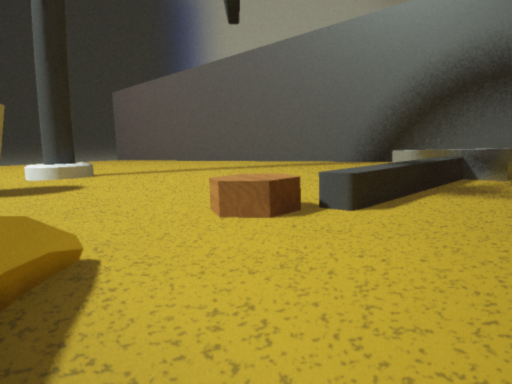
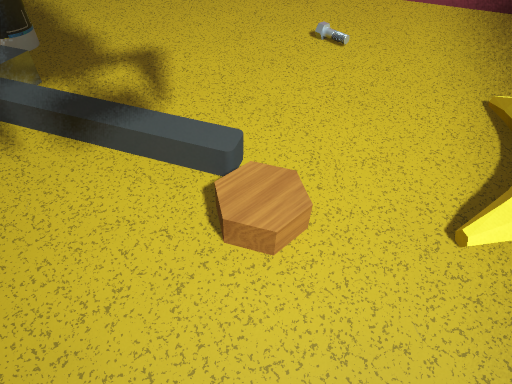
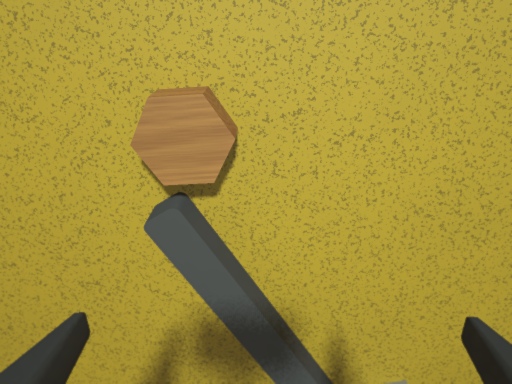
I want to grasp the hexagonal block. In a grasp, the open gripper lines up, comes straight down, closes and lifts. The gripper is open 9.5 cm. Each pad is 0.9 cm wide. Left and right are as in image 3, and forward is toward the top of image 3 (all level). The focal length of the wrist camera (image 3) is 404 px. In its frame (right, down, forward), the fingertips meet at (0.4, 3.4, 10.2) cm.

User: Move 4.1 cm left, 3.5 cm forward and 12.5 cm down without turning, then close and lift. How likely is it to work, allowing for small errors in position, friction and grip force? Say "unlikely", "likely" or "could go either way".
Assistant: could go either way
